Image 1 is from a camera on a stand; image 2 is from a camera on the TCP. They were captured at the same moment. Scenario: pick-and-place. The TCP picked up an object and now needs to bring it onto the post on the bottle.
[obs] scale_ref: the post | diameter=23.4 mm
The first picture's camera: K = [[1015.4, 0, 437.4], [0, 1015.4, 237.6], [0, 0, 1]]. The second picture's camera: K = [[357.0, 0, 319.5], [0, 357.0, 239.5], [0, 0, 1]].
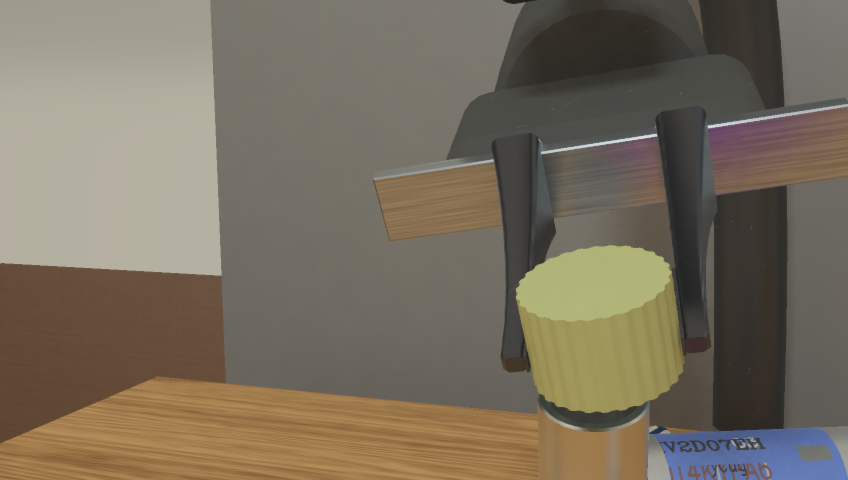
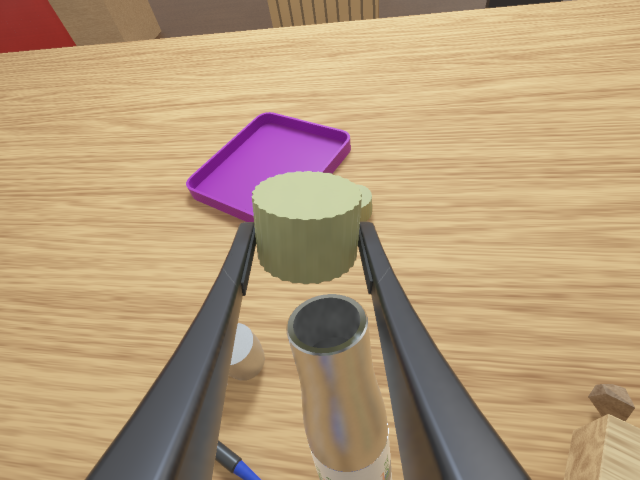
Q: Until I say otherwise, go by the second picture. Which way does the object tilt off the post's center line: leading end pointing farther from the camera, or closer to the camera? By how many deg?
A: Farther, 1.6°

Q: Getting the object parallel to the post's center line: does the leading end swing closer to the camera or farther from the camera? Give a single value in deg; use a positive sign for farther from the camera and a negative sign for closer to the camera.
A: -1.6

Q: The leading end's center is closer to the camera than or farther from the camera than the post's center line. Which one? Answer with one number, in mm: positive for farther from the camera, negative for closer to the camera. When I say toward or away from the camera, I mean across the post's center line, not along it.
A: 13.0

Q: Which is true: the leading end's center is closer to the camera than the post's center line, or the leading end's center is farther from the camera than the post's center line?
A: Farther

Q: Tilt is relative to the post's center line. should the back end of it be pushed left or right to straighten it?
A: left

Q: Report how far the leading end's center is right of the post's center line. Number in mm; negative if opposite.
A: -1.5

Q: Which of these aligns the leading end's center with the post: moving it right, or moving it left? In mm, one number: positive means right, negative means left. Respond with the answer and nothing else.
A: 1.5
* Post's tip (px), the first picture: [593, 396]
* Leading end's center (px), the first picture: [607, 368]
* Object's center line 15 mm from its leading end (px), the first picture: [595, 300]
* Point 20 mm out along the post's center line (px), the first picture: [593, 313]
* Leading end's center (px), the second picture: [307, 252]
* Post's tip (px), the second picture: [326, 320]
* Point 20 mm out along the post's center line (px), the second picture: [315, 264]
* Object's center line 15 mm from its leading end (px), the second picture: [307, 206]
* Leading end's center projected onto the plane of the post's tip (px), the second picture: [315, 292]
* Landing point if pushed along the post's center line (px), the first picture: [607, 434]

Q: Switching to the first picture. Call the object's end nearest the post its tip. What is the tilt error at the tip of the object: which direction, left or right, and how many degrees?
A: Right, 9.2°

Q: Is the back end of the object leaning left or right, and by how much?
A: Left, 9.2°
